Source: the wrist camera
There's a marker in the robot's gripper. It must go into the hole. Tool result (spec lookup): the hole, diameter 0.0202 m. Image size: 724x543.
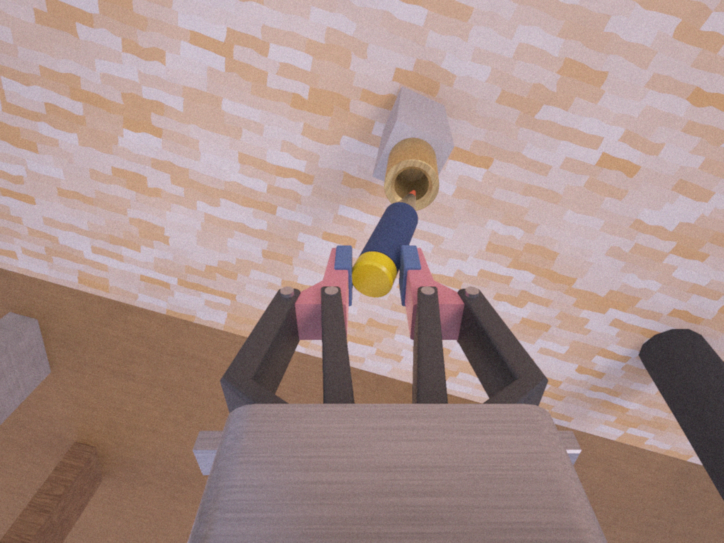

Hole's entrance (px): (411, 186)
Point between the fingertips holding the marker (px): (376, 264)
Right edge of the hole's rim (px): (428, 186)
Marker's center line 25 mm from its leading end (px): (404, 210)
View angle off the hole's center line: 22.8°
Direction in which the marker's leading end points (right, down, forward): [0.29, -0.55, 0.78]
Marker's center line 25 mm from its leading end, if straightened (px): (413, 211)
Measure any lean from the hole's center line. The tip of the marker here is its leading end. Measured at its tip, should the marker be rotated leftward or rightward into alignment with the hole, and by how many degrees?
Leftward, 10.6°
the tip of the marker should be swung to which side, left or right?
left
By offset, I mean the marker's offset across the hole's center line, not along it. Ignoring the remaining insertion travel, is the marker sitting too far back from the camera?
No.
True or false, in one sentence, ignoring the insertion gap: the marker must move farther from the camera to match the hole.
True, it must move farther from the camera.
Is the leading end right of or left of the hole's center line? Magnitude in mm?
1.4 mm right
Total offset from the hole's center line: 1.7 mm
